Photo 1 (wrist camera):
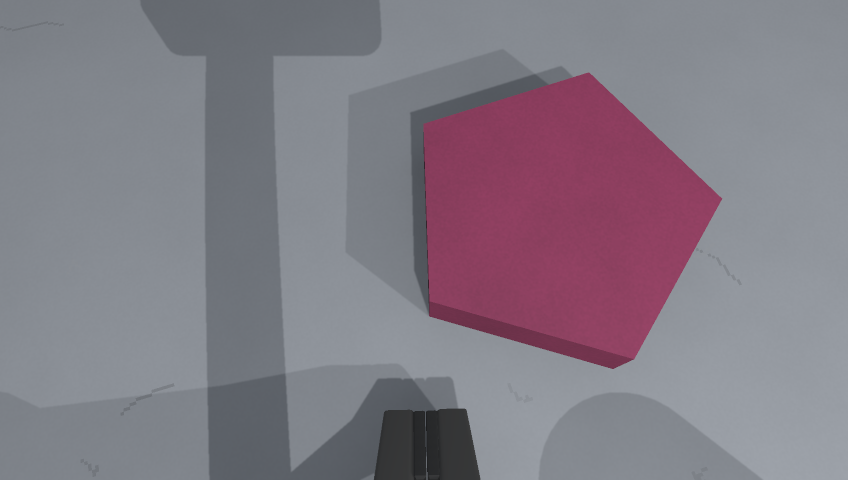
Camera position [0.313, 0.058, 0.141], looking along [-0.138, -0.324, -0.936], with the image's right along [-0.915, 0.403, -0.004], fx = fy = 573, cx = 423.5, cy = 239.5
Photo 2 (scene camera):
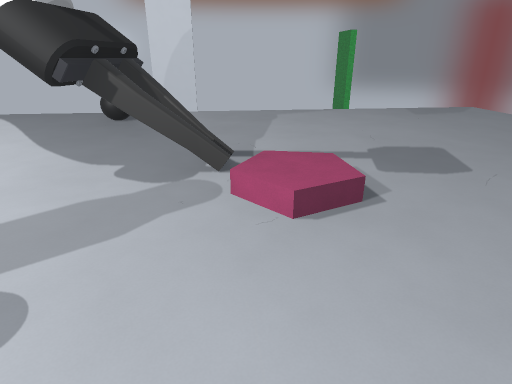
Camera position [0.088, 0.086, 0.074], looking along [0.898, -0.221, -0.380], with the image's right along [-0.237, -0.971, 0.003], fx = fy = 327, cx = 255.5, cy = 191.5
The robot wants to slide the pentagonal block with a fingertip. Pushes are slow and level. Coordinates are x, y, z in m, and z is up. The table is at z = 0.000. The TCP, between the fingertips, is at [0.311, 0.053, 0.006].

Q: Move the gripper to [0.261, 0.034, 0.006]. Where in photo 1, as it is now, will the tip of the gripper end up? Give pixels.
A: [581, 268]

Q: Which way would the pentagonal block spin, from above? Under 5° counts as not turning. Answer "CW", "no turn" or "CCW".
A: CCW
